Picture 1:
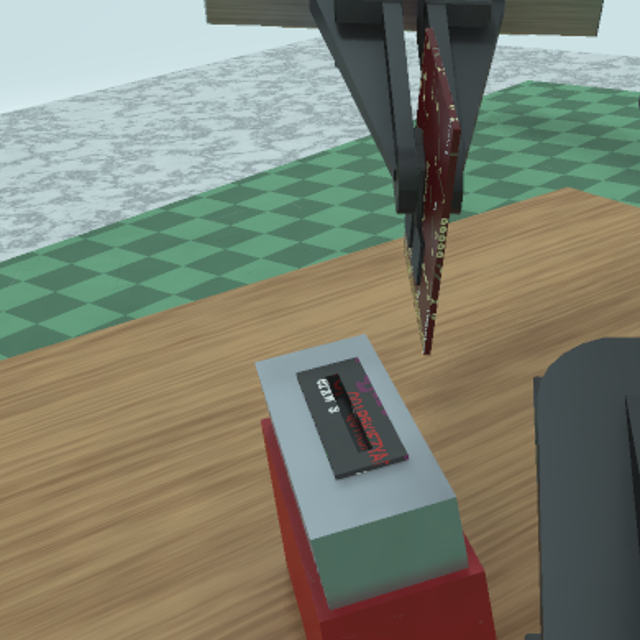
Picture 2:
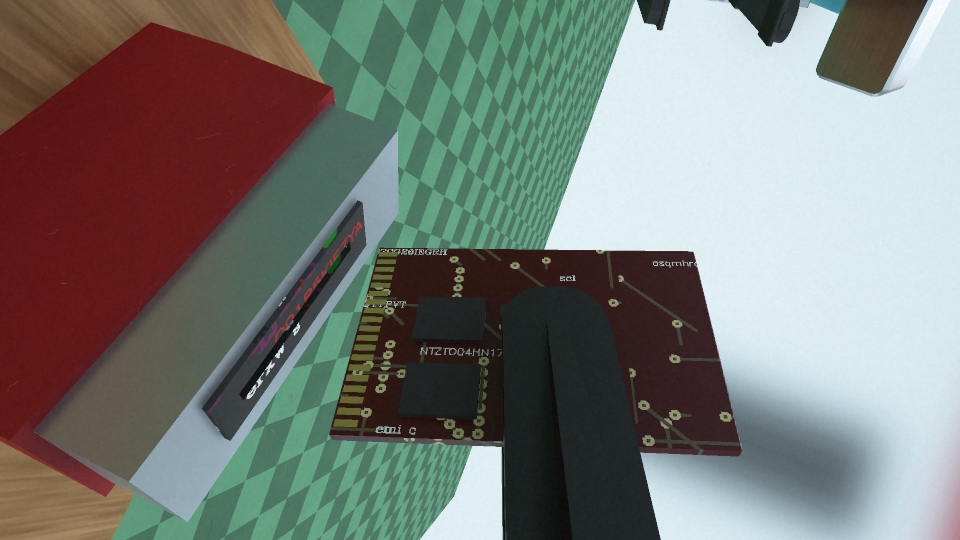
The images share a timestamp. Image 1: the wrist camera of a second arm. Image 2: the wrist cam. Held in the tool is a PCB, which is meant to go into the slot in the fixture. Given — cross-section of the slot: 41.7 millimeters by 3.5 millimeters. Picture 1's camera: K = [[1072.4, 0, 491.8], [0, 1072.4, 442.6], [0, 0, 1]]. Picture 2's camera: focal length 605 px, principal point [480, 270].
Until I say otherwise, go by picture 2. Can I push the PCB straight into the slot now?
No. Swing the PCB's back end 22° down in the image, pivoting on its leading end. Twist it 8° counterclockwise, as seen from its back end. Shift the PCB 1.5 mm down in the image and 24.4 mm away from the camera. Then guide it straight in.

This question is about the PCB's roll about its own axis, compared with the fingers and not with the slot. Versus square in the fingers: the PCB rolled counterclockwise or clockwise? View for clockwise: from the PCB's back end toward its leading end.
counterclockwise

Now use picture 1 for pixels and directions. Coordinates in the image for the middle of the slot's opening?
[347, 410]

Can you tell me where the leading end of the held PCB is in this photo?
[416, 299]

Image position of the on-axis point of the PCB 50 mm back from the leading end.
[437, 115]

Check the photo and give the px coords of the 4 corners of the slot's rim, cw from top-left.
[324, 376], [338, 373], [373, 448], [358, 453]

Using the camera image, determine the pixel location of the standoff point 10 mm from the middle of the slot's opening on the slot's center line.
[338, 374]

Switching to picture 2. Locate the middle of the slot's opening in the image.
[300, 314]

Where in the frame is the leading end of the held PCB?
[357, 331]

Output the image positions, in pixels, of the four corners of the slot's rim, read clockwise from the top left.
[349, 240], [350, 249], [243, 400], [239, 394]

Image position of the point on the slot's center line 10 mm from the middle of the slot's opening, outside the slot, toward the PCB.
[341, 333]

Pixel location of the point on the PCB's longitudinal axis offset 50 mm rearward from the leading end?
[655, 338]

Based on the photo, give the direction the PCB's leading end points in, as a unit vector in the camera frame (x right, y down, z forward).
[-1.00, -0.01, 0.09]

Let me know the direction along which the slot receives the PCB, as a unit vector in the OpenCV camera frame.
[-0.91, -0.39, 0.14]

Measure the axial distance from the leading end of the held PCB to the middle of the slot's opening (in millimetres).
20.2 mm

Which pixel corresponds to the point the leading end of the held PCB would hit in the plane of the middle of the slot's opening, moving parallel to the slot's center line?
[256, 285]

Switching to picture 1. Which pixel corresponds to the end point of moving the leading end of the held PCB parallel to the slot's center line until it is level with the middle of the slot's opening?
[429, 372]
